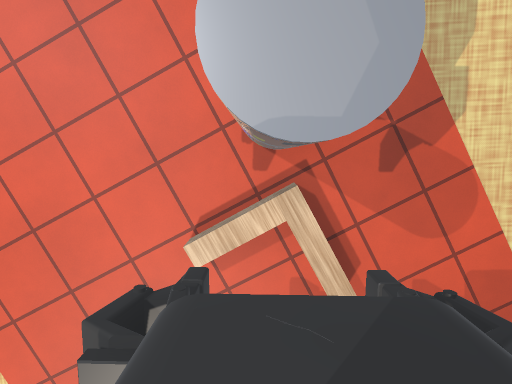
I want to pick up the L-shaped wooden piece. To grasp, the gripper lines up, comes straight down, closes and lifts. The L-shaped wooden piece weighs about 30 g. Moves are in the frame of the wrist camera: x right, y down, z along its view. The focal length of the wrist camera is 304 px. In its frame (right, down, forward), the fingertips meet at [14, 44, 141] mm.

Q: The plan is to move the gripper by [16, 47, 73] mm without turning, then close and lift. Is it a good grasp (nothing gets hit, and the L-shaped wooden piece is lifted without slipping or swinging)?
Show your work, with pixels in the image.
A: Open fingertips: [248, 321] and [350, 323]
Their height above the table: 7 mm
Way in: clear.
Between the pads: nothing. They close 9 mm to the side of it.
Answer: No

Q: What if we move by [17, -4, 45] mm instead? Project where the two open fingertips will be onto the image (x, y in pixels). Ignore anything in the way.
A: [249, 257] and [367, 258]
